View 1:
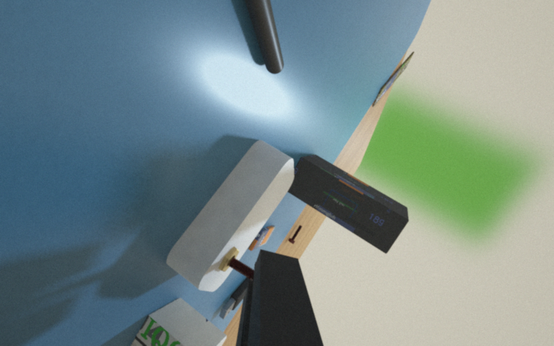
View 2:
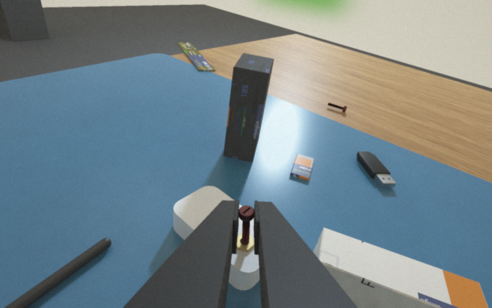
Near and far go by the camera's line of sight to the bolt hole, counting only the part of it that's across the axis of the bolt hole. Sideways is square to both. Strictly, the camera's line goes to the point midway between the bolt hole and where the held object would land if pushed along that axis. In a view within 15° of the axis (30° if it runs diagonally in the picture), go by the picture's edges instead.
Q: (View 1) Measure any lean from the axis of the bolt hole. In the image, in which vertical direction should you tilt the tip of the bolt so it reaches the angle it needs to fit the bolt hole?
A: Up
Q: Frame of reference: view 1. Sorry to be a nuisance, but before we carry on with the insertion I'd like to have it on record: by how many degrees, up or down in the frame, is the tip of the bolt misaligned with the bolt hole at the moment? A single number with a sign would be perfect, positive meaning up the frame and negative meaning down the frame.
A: -4.4°
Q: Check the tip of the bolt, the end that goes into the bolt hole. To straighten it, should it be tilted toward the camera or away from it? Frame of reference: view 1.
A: Toward the camera
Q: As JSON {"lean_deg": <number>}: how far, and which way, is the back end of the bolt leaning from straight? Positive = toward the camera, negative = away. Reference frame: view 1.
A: {"lean_deg": 5.1}
